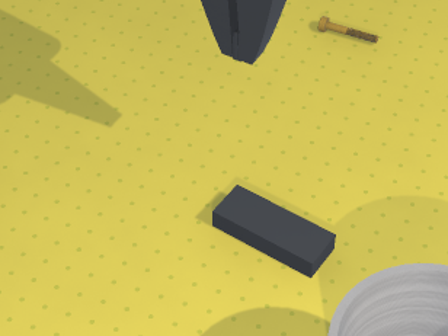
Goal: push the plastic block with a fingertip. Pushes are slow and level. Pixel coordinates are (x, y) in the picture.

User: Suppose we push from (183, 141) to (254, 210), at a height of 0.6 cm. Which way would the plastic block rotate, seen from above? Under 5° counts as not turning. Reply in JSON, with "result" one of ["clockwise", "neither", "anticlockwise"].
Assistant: {"result": "neither"}
